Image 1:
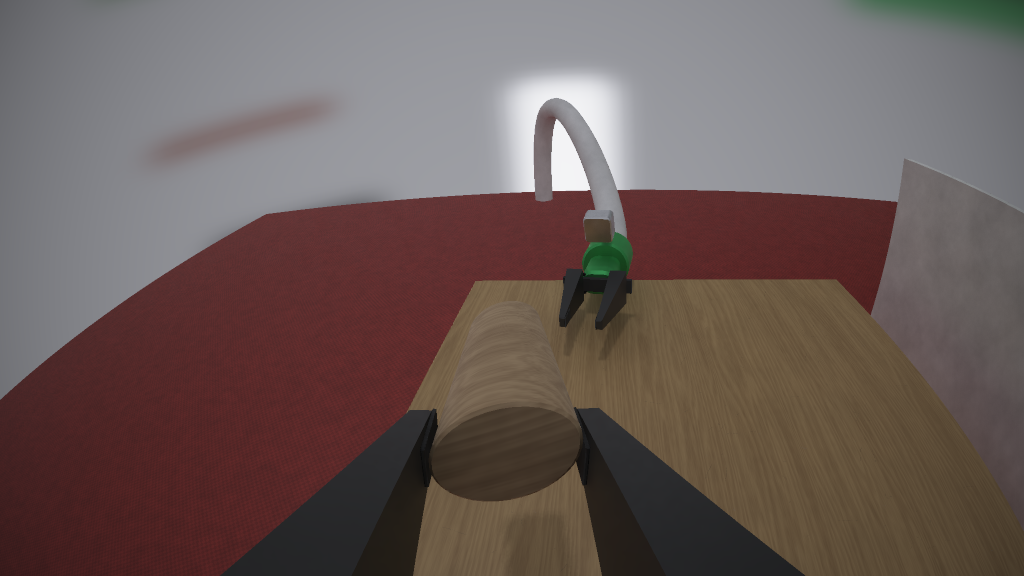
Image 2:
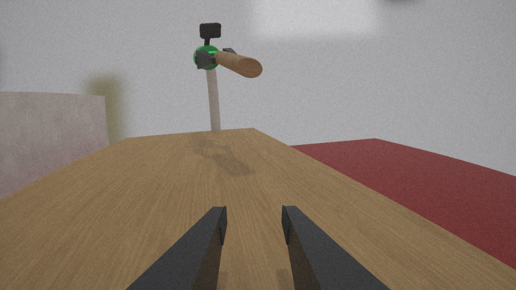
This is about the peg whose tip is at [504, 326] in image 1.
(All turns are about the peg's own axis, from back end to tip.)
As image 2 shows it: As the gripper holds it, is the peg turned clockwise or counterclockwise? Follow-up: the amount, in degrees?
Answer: 19.0 degrees clockwise
